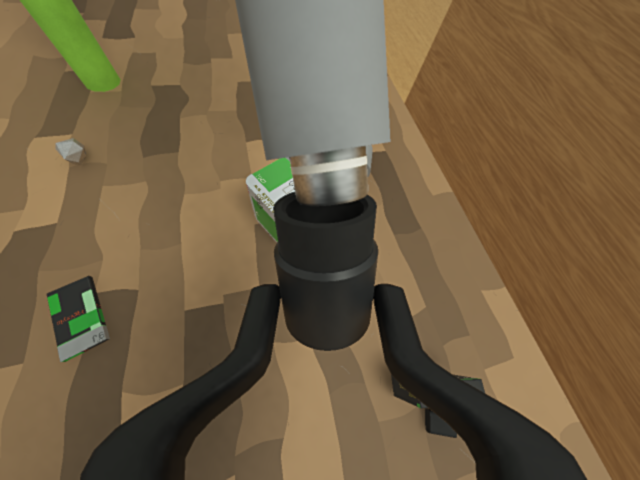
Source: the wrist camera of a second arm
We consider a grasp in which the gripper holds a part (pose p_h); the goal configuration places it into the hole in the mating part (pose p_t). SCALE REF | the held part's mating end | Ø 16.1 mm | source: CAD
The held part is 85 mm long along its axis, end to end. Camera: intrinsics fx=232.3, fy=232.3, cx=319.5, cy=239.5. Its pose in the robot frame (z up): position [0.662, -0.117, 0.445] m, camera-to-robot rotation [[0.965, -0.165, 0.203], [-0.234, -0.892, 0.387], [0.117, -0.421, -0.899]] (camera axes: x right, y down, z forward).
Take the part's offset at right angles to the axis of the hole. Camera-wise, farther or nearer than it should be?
Nearer
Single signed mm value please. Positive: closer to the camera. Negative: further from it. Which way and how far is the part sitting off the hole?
1.1
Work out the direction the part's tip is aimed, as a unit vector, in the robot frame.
[0.05, -0.72, -0.69]
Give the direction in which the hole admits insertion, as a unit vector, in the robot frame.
[0.00, -0.56, -0.83]
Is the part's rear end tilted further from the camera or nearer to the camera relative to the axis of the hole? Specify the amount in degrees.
11° further
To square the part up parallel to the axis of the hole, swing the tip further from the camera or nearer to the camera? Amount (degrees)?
11° further
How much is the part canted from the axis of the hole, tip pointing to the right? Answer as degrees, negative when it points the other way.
6
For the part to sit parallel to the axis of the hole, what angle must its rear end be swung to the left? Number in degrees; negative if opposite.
-6
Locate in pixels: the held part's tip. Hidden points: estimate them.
(332, 197)
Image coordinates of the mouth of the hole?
(324, 203)
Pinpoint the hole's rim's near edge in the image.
(324, 221)
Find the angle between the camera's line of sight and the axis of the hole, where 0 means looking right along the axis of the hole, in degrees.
67
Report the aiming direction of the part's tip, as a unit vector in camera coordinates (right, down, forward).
[0.14, 0.93, 0.35]
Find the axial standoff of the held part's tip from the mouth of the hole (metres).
0.0018
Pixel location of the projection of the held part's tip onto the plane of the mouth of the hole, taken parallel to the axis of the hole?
(332, 205)
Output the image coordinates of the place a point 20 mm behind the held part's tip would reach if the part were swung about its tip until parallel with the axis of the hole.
(331, 92)
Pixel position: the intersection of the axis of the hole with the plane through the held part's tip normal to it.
(324, 196)
